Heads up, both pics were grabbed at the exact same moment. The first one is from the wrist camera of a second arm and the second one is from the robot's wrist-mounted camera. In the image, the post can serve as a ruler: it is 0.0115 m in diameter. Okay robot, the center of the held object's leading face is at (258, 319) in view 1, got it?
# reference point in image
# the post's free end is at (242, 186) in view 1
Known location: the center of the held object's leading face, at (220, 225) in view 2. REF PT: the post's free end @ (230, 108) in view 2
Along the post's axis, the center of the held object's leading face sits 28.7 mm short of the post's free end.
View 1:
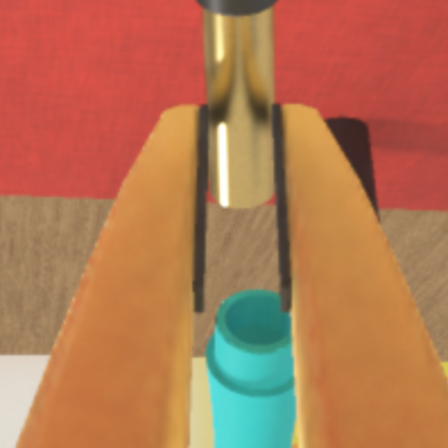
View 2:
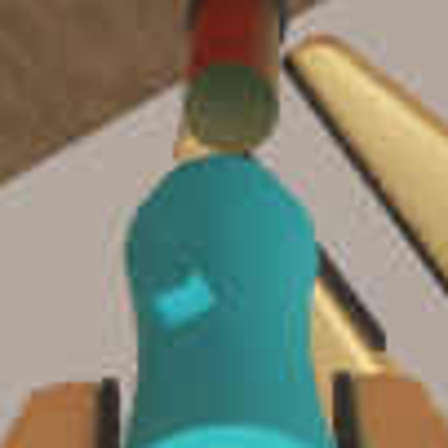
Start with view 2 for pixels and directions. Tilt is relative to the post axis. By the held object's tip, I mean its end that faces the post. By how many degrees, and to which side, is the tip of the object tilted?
2° to the left

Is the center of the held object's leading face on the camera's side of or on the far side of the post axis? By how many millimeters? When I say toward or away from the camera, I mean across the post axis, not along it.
3.9 mm to the far side

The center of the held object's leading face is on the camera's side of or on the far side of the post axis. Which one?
Far side

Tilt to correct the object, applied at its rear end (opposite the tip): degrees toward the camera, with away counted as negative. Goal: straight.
-2°

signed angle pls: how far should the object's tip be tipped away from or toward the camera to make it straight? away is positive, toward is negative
-2°
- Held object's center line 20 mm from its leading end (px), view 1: (255, 394)
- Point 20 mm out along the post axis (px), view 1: (244, 272)
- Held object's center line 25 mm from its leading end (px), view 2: (223, 314)
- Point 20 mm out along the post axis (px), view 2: (225, 164)
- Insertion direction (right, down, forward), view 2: [0.07, -0.35, 0.93]
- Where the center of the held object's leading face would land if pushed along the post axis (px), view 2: (227, 139)
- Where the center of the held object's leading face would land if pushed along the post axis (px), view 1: (256, 197)

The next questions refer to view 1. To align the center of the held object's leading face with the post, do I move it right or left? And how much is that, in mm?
2.5 mm left

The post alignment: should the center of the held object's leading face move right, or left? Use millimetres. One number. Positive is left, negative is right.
2.5
